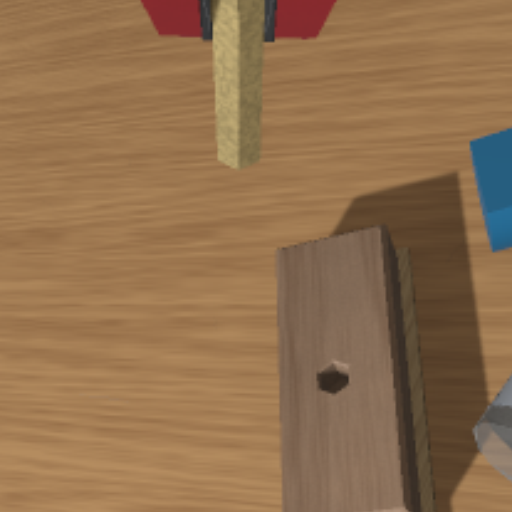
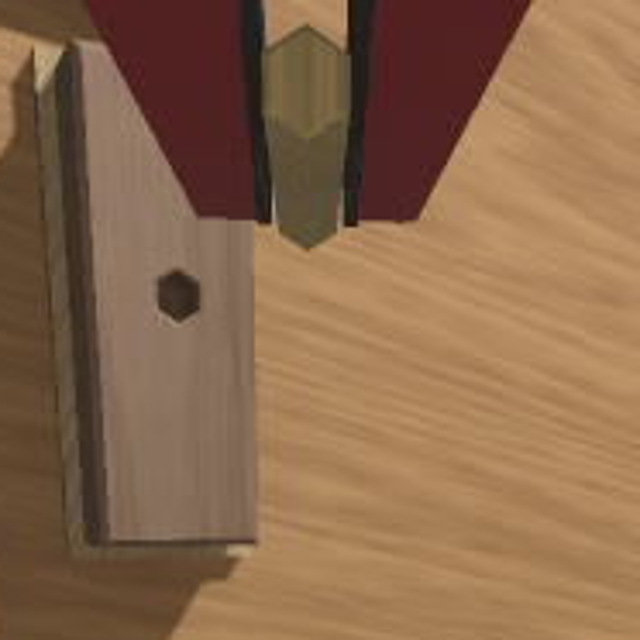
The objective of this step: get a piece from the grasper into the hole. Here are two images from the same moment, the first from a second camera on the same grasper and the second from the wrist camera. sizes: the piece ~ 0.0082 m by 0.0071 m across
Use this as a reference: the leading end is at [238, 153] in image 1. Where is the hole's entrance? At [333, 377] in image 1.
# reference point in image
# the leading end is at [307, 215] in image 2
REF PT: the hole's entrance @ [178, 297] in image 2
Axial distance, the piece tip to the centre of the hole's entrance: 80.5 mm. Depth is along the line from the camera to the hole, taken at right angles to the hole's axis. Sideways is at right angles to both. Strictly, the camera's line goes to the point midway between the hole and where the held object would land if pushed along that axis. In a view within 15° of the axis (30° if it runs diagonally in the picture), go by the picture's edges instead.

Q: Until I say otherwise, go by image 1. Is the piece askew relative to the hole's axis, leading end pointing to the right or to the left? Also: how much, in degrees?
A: 19.7° left
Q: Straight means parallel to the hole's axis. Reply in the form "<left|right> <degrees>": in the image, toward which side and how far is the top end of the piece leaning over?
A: right 19.7
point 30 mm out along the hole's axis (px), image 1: [298, 318]
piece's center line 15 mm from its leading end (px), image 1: [238, 80]
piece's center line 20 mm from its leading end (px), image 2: [307, 172]
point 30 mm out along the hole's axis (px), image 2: [226, 272]
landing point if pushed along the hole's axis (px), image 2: [149, 302]
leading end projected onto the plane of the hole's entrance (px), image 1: [354, 369]
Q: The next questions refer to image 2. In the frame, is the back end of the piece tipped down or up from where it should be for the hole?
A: up
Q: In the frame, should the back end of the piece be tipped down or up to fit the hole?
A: down
